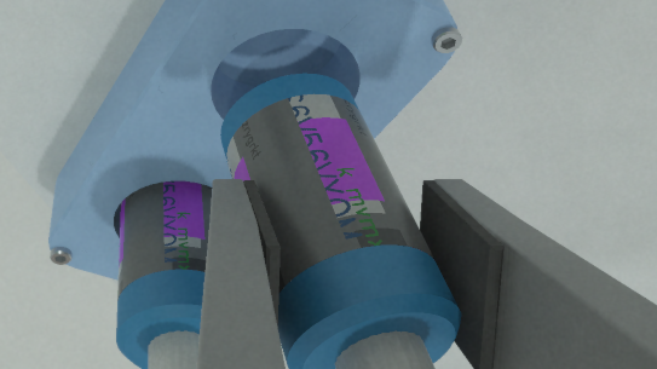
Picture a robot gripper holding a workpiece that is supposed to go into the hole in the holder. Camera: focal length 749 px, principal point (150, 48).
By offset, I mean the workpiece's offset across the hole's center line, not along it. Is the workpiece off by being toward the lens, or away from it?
Away from the lens, 0.9 mm.

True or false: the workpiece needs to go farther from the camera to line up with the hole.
False

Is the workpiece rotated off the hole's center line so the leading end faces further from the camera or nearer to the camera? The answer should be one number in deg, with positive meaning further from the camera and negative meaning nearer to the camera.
-4

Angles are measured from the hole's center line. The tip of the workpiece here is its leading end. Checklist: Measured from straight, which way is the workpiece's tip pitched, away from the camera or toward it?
The tip is pitched 4° toward the camera.

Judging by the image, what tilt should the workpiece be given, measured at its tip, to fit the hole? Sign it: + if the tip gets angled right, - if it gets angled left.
8°

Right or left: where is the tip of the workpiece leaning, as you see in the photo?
left

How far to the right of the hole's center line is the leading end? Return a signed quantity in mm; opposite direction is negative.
-1.3

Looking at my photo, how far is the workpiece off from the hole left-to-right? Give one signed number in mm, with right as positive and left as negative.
-1.3 mm

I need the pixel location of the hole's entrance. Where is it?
(285, 87)

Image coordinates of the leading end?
(285, 117)

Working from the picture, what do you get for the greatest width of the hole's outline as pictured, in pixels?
150 px

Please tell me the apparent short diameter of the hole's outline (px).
109 px

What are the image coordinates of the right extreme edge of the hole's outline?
(359, 73)

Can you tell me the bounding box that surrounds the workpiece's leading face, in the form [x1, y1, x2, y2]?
[228, 74, 342, 156]

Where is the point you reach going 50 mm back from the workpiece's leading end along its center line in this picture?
(370, 333)

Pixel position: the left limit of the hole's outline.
(212, 101)

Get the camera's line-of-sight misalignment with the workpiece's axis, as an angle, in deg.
50°

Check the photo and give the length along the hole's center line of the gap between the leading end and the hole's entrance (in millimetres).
8.4 mm

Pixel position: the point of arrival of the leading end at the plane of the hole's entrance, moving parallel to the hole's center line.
(280, 91)

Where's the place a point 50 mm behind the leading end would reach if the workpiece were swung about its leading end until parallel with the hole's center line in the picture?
(327, 330)
